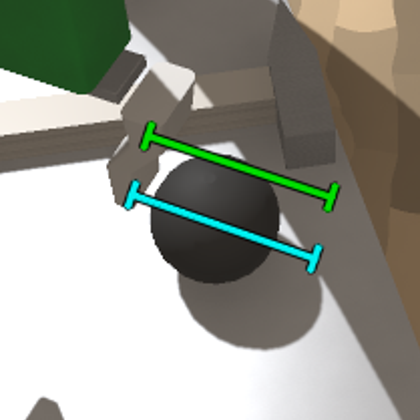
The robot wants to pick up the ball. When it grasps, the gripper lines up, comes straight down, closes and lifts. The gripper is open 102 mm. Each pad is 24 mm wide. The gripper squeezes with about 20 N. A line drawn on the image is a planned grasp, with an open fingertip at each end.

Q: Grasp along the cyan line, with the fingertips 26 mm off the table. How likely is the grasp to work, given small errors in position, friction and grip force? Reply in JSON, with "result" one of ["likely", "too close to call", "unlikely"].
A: {"result": "likely"}
